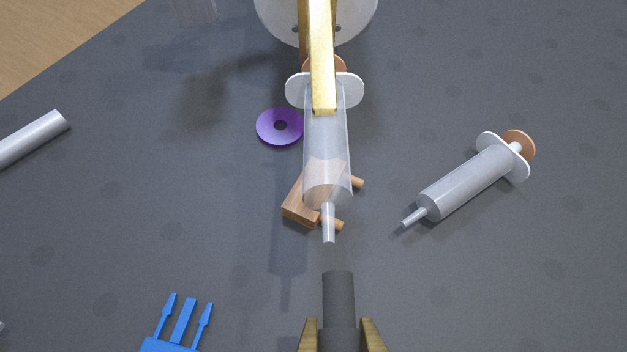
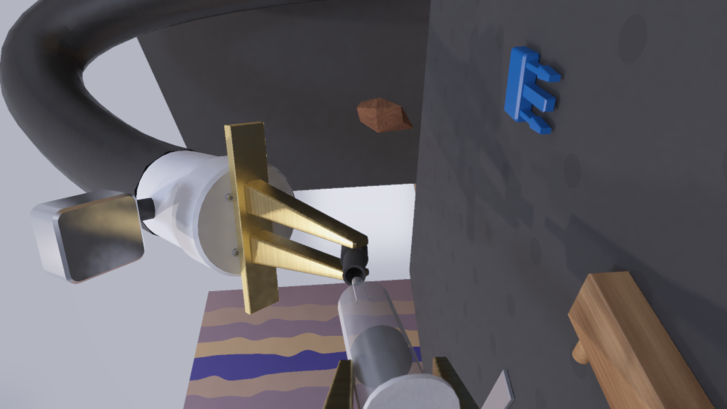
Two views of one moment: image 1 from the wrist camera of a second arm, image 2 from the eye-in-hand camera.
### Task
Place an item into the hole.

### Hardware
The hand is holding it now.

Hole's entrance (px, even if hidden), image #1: (337, 274)
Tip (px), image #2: (356, 281)
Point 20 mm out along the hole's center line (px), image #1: (335, 218)
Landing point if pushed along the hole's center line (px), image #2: (356, 269)
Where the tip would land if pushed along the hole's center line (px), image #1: (329, 275)
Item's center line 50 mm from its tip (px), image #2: (381, 358)
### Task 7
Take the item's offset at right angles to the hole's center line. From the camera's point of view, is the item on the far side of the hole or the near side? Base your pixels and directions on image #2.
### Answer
The near side
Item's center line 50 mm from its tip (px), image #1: (325, 140)
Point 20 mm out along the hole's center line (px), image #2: (353, 298)
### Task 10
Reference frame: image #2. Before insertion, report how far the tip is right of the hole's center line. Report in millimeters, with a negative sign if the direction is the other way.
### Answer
1.2
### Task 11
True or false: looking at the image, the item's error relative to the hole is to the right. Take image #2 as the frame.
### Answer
True
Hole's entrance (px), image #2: (354, 275)
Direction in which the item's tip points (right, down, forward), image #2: [-0.16, -0.28, 0.95]
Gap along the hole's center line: 10.8 mm
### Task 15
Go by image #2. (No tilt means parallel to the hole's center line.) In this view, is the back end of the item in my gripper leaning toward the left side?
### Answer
No
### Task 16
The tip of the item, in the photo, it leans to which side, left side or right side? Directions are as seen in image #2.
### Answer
left
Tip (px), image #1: (328, 244)
